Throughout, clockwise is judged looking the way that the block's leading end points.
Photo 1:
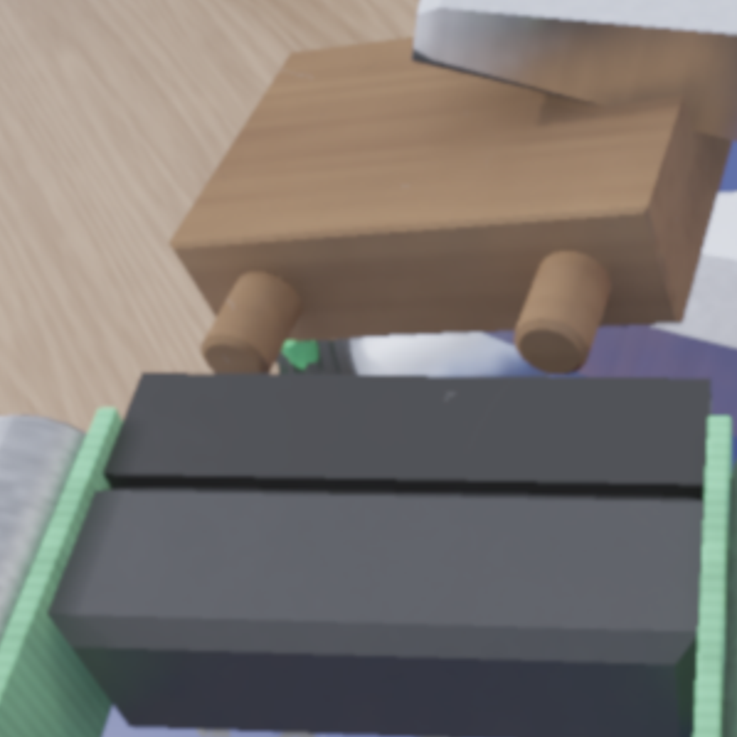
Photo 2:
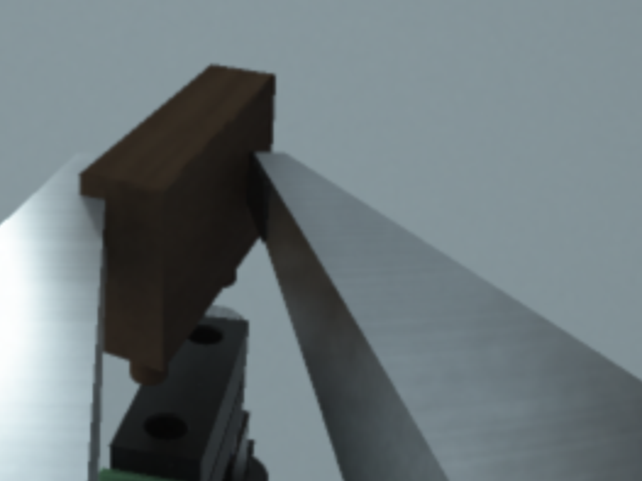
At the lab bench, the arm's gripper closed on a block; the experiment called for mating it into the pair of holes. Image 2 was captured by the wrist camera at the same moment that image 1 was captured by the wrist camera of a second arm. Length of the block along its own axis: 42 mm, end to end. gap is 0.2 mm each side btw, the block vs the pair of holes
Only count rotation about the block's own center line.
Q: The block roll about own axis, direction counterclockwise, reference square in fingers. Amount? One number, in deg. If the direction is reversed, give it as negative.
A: -28
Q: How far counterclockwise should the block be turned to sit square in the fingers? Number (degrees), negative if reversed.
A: 28
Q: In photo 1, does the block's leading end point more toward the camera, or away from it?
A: toward
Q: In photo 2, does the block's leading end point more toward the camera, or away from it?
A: away
